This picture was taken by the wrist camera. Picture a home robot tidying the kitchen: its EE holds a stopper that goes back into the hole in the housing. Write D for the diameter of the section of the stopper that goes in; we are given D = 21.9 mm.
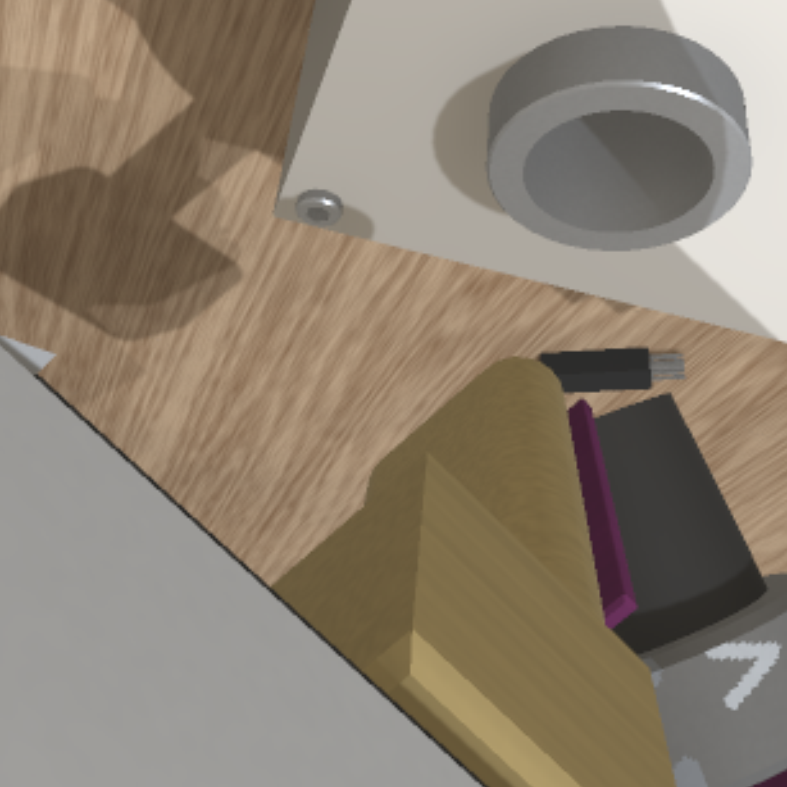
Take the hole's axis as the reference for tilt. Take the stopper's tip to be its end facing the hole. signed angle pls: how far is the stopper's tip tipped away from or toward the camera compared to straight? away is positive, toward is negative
-26°
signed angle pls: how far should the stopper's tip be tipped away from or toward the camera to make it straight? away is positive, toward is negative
+26°
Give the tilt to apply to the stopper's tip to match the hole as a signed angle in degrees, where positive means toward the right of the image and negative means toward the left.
+21°
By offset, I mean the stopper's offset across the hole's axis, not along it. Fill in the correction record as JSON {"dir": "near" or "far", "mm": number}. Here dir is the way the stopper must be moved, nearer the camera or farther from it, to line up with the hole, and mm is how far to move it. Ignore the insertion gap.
{"dir": "far", "mm": 5}
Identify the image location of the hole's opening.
[617, 175]
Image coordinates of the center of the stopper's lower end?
[576, 429]
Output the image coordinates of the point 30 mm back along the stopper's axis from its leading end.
[699, 749]
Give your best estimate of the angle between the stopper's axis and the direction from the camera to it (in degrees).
88°
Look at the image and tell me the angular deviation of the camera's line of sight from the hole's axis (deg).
50°
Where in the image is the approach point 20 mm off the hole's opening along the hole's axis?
[623, 317]
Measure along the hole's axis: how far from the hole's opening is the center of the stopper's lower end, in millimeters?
36 mm
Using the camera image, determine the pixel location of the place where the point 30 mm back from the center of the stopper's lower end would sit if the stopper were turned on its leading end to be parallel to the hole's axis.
[579, 768]
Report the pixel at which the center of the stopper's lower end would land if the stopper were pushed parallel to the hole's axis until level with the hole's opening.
[574, 148]
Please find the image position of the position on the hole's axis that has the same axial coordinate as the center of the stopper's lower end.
[628, 453]
